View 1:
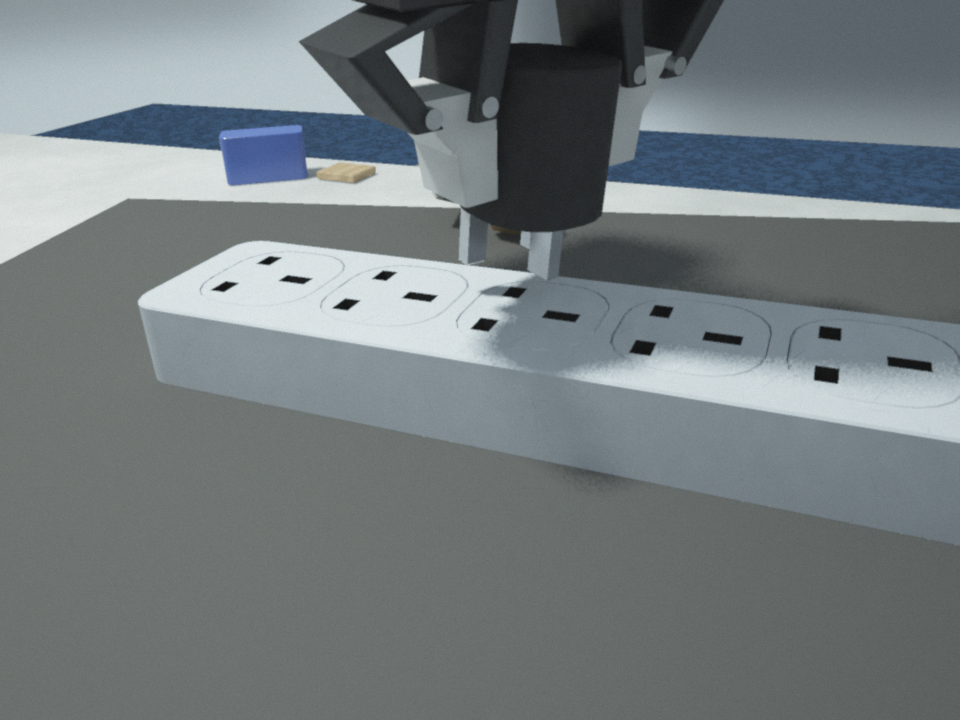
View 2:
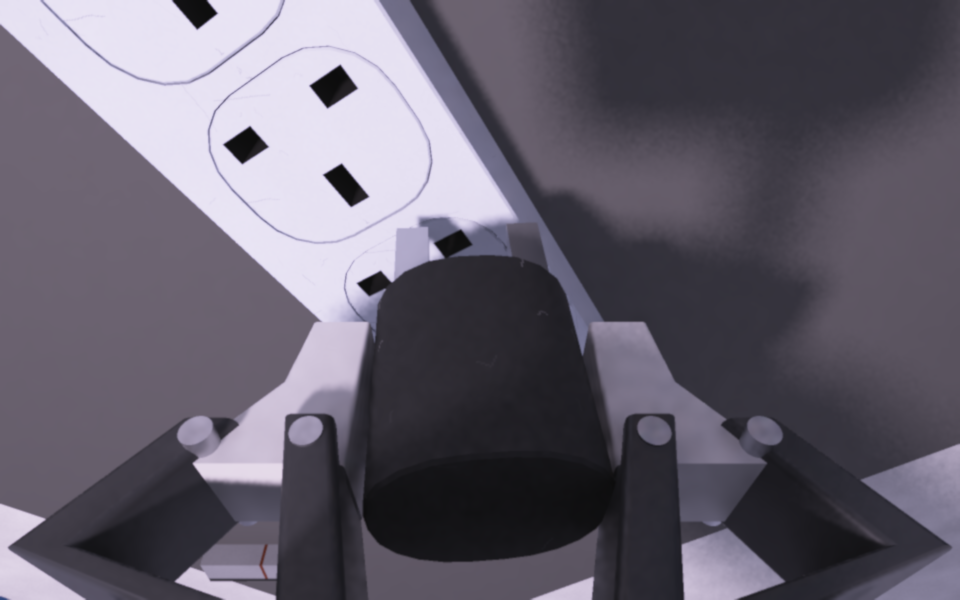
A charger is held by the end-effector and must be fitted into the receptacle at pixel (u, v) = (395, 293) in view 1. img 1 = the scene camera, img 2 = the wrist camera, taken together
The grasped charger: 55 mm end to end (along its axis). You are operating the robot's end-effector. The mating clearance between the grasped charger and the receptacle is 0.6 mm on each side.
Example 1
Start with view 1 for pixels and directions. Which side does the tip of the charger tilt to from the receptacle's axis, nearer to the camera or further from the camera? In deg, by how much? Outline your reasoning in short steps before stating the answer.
Tip at [524, 265]
50 mm back along its center line: [541, 76]
If it were straight, that would be at [523, 75]
The difference has a component of 1.5 px nearer to the camera
At about 0.76 px/mm, that's 1.5 / 0.76 = 2.0 mm
Its back end leans asin(2.0 / 50) = 2° that way, so its tip points further from the camera
Answer: further, 2°

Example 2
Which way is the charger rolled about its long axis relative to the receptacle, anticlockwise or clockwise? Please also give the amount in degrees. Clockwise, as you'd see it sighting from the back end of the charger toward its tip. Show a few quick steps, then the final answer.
Across its tip, its midline runs from [483, 275] to [562, 255]
Matched to the receptacle, that would run from [506, 284] to [541, 248]
So it's rolled about 30° clockwise
Answer: clockwise, 30°

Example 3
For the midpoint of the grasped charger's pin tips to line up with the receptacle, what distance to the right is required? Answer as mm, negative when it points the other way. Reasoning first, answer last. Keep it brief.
Tip at [524, 265], receptacle at [395, 293]
Gap along the axis ≈ 7.4 mm
Pushed straight in, it lands at [525, 290]
Its miss has a component of 129.1 px to the right
Scale that way ≈ 3.57 px/mm
Offset = 129.1 / 3.57 = 36.2 mm
Answer: -36.2

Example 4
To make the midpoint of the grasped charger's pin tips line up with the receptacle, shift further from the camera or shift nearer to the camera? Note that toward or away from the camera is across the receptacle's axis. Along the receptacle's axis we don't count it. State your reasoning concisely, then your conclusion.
View 1: tip at [524, 265], receptacle at [395, 293]
View 2: tip at [467, 266], receptacle at [322, 157]
Let g be the gap along the axis, d the offset away from view 1's camera, and s the offset to the right in view 1
s ≈ 36.1 mm
In view 1 it looks 4.9 mm out along the axis: 0.92 g + 0.39 d - 0.03 s = 4.9
In view 2 it looks 8.0 mm out along the axis: 0.49 g - 0.87 d + 0.08 s = 8.0
Solving: g = 7.3 mm, d = -1.8 mm
Answer: further

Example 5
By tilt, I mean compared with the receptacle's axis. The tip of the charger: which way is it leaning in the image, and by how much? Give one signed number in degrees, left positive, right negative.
5°

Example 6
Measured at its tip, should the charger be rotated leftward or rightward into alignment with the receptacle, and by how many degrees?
Rightward, 5°
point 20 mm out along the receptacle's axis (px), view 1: [389, 224]
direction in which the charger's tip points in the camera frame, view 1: [-0.05, 0.87, 0.50]
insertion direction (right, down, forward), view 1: [0.03, 0.88, 0.47]
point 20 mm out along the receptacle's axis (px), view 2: [299, 210]
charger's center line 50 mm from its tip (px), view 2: [487, 485]
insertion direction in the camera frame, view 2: [-0.03, -0.65, 0.76]
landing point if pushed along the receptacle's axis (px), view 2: [467, 246]

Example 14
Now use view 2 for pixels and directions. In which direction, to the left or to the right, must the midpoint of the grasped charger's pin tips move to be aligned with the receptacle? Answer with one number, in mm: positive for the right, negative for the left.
-32.9
